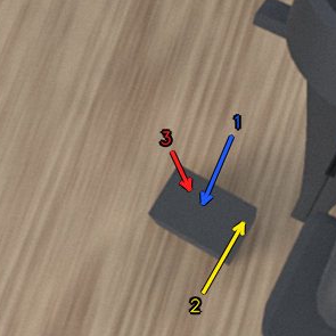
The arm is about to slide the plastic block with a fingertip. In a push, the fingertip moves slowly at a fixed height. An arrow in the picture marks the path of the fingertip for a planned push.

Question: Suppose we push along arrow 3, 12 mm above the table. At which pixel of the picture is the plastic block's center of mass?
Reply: [204, 216]

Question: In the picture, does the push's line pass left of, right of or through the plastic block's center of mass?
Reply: Through it

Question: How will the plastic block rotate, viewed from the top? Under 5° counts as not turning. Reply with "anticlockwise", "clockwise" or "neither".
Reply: neither
